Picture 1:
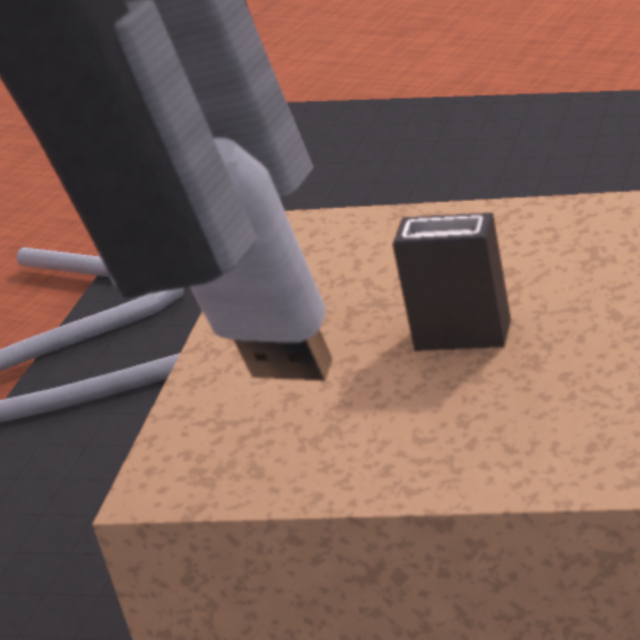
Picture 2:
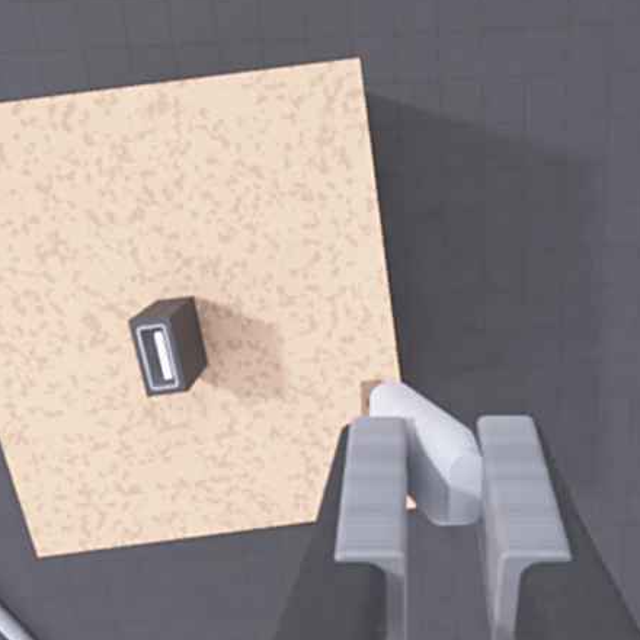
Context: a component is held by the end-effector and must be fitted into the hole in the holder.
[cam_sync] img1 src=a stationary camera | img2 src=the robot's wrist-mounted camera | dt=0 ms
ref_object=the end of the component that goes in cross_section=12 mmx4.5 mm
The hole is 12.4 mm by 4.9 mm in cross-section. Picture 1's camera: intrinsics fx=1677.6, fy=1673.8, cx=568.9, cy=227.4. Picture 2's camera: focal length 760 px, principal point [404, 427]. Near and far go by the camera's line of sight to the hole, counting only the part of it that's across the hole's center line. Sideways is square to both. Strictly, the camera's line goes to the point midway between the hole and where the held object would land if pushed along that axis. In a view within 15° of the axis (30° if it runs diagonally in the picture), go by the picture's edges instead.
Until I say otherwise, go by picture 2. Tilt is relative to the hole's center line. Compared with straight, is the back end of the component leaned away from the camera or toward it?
Toward the camera

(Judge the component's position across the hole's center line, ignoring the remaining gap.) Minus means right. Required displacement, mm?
44 mm

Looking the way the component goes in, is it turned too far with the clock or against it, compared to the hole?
With it

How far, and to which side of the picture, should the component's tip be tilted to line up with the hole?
15.4° to the right

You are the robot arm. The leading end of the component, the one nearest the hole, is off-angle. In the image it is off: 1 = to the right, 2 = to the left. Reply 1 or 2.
2

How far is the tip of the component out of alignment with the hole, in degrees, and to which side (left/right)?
15.4 degrees, left
